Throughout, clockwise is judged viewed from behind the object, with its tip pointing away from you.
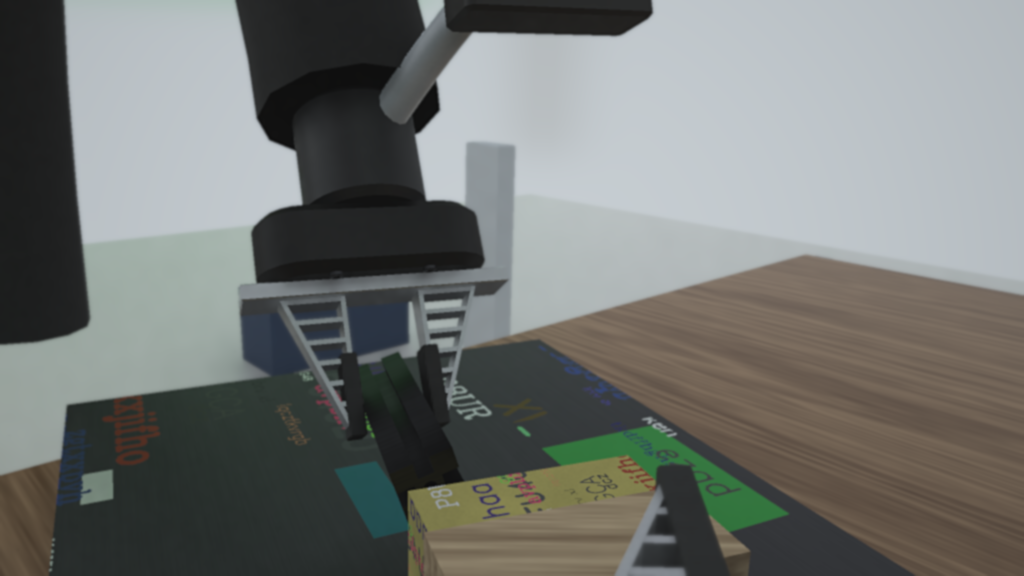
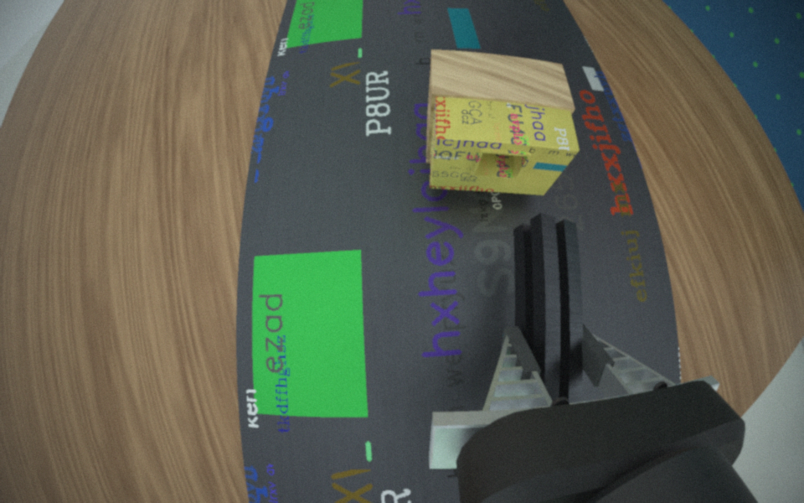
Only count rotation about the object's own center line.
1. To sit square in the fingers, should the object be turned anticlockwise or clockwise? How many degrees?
18° anticlockwise
